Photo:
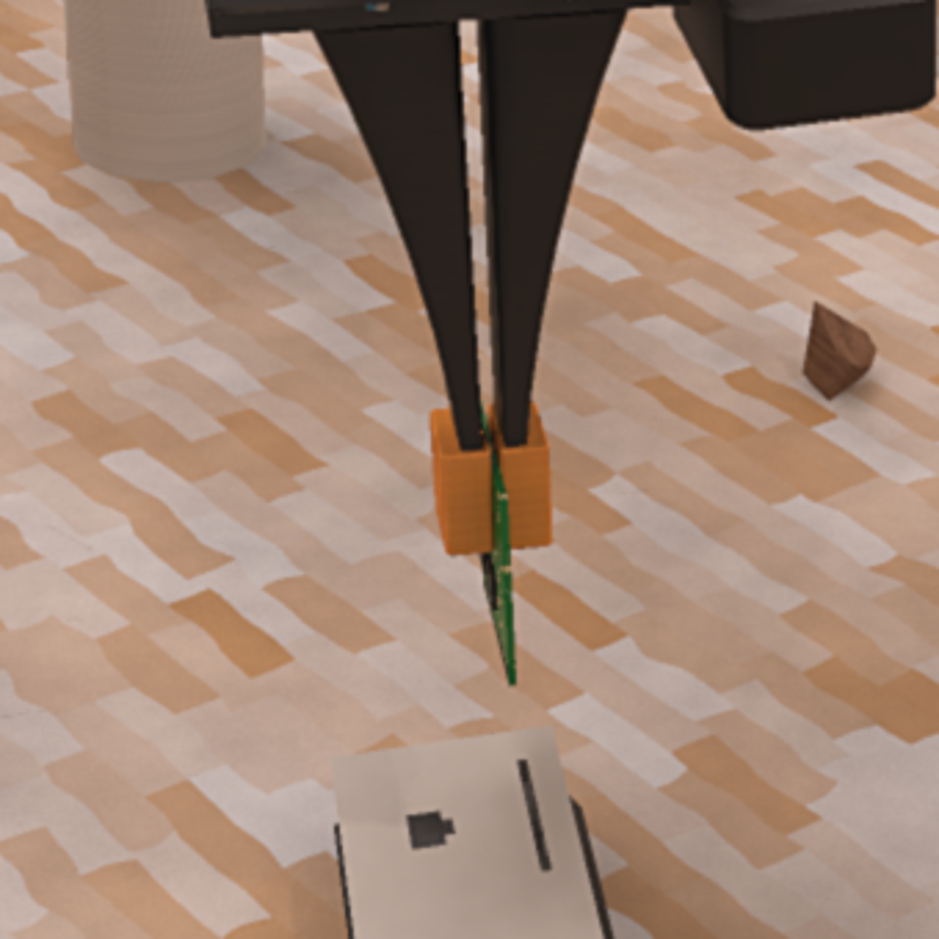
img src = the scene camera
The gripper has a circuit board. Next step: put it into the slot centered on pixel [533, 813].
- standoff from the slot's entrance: 35.9 mm
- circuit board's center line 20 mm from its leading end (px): (495, 550)
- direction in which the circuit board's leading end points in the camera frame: [-0.01, 0.84, 0.55]

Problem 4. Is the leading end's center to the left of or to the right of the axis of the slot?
left

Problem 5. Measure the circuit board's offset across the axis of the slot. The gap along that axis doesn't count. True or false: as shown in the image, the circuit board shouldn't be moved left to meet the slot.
True
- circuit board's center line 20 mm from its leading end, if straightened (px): (490, 551)
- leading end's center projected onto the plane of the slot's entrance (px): (515, 776)

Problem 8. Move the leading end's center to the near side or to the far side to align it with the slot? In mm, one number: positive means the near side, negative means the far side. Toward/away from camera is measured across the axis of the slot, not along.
13.9

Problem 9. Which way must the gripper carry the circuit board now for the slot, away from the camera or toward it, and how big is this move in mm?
Toward the camera, 13.9 mm.
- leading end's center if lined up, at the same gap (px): (518, 670)
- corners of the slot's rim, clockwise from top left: (516, 760), (526, 758), (552, 870), (541, 871)
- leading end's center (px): (499, 634)
